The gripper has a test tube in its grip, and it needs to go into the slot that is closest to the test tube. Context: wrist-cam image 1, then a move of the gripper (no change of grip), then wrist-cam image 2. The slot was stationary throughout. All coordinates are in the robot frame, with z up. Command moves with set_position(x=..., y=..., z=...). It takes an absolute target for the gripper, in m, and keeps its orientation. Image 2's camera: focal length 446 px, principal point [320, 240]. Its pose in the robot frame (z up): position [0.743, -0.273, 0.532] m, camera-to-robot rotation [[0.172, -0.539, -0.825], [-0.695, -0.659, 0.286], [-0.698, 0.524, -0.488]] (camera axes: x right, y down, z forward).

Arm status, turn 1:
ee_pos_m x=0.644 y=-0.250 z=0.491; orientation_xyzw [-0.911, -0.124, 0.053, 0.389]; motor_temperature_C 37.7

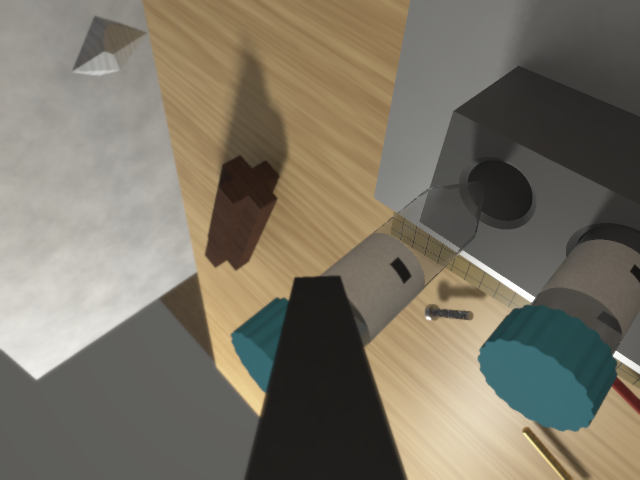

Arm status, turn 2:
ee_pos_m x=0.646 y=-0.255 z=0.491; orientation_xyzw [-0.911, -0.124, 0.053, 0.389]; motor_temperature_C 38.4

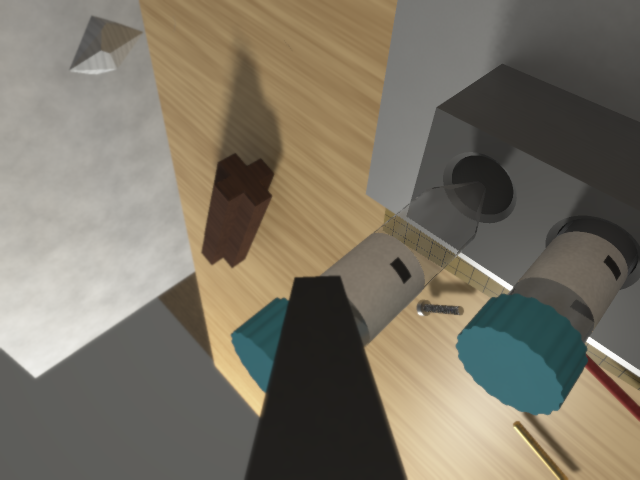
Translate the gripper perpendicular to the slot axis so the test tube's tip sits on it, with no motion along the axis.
set_position(x=0.646, y=-0.255, z=0.491)
